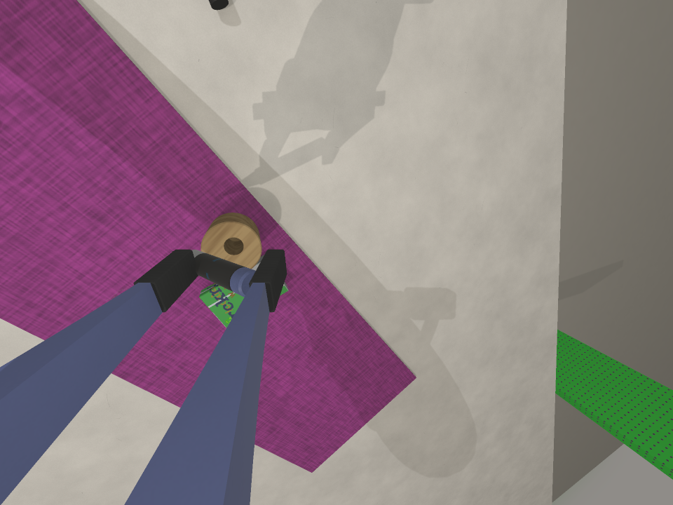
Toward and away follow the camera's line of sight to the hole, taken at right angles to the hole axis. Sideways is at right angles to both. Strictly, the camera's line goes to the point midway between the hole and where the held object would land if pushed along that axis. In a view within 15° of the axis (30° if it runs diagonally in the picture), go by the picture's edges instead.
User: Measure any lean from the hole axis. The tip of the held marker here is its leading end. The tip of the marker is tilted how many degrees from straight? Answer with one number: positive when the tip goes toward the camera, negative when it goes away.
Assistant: -20°
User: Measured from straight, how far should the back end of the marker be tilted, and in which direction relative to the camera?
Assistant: 20°, away from the camera
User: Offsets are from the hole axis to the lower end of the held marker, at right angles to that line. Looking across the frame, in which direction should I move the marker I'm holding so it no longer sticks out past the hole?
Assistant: To the right.
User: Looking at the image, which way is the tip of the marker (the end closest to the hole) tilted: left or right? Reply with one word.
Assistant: left
